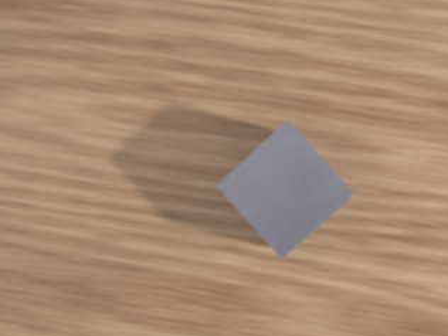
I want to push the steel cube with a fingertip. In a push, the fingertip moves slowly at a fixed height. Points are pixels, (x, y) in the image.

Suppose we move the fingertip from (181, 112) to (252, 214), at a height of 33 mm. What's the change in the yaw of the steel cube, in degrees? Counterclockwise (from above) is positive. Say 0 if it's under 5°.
40
